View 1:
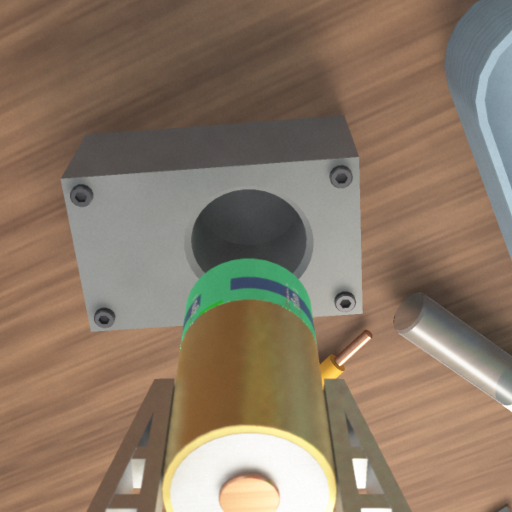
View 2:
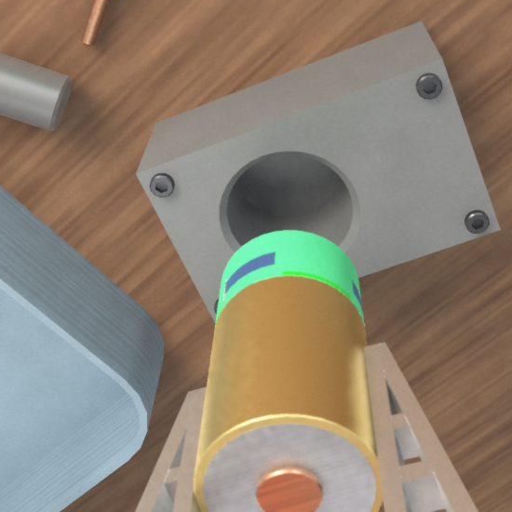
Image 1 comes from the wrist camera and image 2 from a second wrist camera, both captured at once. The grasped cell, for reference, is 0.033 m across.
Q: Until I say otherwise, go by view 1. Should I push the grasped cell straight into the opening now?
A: Yes. It's lined up and straight, so guide it straight in.
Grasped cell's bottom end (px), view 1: (248, 313)
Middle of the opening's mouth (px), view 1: (248, 244)
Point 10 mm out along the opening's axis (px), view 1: (248, 261)
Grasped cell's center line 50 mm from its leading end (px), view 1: (249, 452)
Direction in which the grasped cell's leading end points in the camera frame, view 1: [0.00, -0.40, 0.91]
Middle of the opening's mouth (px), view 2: (289, 215)
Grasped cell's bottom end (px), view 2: (290, 289)
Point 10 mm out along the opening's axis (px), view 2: (289, 233)
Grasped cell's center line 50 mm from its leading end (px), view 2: (289, 443)
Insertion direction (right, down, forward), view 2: [0.00, -0.41, 0.91]
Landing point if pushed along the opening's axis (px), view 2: (290, 215)
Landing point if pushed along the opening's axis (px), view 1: (248, 244)
